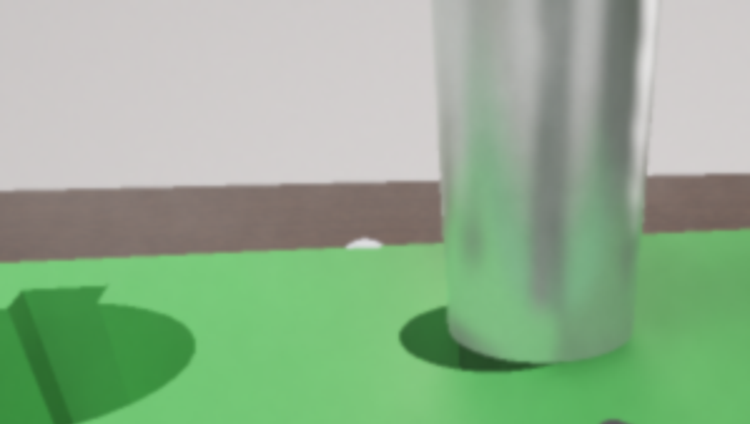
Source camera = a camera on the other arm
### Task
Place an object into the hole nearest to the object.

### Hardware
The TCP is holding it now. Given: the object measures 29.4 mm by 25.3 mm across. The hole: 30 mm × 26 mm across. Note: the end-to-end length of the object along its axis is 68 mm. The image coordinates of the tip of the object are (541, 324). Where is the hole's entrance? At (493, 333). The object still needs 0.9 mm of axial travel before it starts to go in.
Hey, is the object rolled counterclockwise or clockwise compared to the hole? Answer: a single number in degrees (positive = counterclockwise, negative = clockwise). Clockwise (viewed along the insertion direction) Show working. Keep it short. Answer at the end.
Across its leading end, its midline runs from (451, 333) to (626, 316)
Matched to the hole, that would run from (450, 330) to (628, 319)
So it's rolled about 5° counterclockwise
Final answer: +5
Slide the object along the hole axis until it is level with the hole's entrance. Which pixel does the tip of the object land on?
(541, 331)
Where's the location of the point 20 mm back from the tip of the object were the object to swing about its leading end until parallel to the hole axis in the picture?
(543, 162)
